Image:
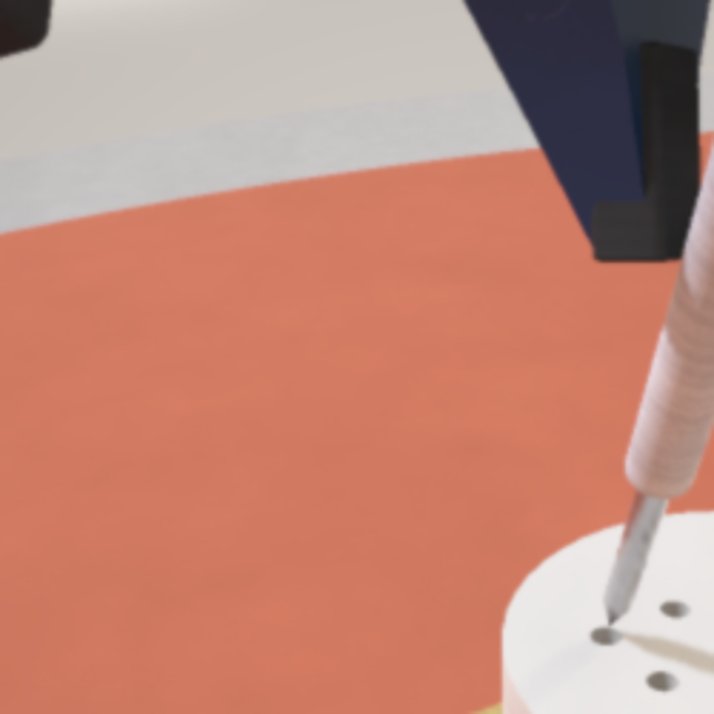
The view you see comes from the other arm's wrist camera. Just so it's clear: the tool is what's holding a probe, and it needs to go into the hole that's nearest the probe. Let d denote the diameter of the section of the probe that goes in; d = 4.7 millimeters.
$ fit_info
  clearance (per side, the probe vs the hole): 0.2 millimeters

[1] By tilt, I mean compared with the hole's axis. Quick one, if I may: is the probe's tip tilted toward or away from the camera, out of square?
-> Away
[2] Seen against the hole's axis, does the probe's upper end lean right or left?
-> right
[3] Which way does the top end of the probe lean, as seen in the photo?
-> Right
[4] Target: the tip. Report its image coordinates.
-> [610, 623]
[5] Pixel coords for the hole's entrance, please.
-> [605, 636]
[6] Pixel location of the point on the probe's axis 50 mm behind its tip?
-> [673, 426]
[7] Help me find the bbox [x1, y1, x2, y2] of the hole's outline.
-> [589, 626, 622, 645]
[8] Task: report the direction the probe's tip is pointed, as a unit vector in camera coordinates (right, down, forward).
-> [-0.10, 0.46, 0.88]
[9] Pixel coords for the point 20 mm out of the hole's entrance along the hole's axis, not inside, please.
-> [613, 523]
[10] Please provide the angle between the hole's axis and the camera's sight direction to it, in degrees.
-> 55 deg
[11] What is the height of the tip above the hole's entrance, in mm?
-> 1.6 mm
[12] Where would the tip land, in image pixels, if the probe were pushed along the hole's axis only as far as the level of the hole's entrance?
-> [609, 632]
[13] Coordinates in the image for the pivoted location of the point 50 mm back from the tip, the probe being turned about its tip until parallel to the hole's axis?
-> [629, 319]
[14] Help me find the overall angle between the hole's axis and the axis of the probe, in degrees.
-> 27 deg
